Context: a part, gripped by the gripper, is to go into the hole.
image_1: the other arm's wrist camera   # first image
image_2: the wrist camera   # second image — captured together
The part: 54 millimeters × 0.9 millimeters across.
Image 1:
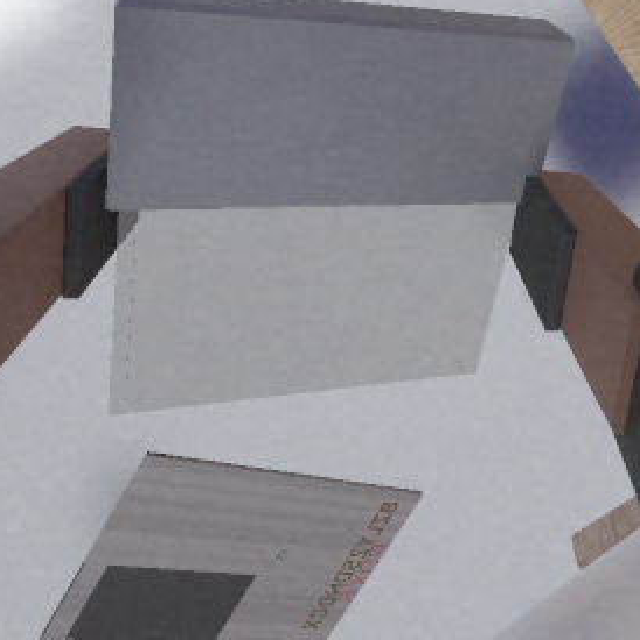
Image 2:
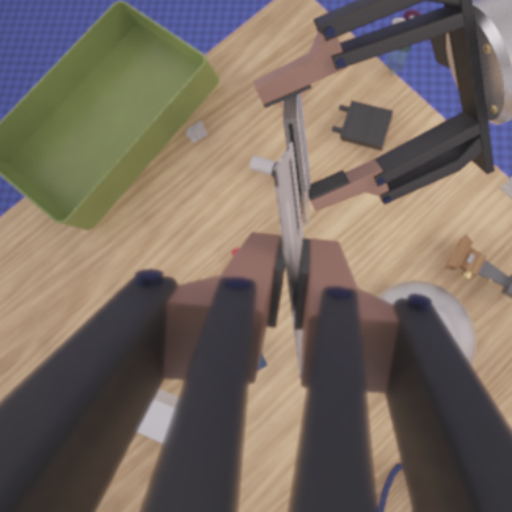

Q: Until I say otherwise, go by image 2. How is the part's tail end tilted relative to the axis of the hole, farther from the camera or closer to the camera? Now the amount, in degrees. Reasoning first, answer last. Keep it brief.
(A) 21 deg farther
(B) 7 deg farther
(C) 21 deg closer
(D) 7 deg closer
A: Leading end at (298, 203)
50 mm back along its center line: (294, 237)
If it were straight, that would be at (299, 284)
The difference has a component of 41.1 px closer to the camera
At about 2.28 px/mm, that's 41.1 / 2.28 = 18.0 mm
Its tail end leans asin(18.0 / 50) = 21° that way, so its leading end points farther from the camera
Answer: C

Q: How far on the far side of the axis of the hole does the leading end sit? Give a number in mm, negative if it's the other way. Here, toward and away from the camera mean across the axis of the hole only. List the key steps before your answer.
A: Image 2: leading end at (298, 203), hole at (297, 177)
Image 1: leading end at (299, 474), hole at (305, 380)
Let g be the gap along the axis, d the offset away from image 2's camera, and s the offset to the right in image 2
s ≈ 0.5 mm
In image 2 it looks 11.6 mm out along the axis: 0.5 g + 0.87 d = 11.6
In image 1 it looks 15.2 mm out along the axis: 0.74 g - 0.27 d + 0.62 s = 15.2
Solving: g = 20.7 mm, d = 1.5 mm
Answer: 1.5

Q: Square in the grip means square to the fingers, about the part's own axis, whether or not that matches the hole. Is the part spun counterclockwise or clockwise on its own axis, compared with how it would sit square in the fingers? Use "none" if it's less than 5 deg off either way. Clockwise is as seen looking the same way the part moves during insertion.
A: Counterclockwise

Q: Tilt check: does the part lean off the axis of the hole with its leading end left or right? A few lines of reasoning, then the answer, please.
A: Leading end at (298, 203)
50 mm back along its center line: (294, 237)
If it were straight, that would be at (299, 284)
The difference has a component of 4.6 px left
At about 3.04 px/mm, that's 4.6 / 3.04 = 1.5 mm
Its tail end leans asin(1.5 / 50) = 2° that way, so its leading end points right
Answer: Right

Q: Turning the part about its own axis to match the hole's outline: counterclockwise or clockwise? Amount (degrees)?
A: 0 deg

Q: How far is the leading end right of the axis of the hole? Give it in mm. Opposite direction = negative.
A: 0.5
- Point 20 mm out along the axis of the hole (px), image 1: (291, 470)
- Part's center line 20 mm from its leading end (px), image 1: (246, 559)
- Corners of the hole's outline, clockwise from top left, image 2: (288, 125), (292, 125), (305, 221), (301, 222)
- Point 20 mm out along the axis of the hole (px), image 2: (297, 200)
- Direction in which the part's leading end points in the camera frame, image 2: [-0.09, -0.21, 0.97]
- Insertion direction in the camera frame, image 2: [-0.10, -0.55, 0.83]
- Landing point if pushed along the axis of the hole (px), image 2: (298, 179)
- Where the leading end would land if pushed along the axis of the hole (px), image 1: (314, 380)

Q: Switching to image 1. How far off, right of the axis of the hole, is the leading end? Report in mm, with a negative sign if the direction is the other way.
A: 1.5
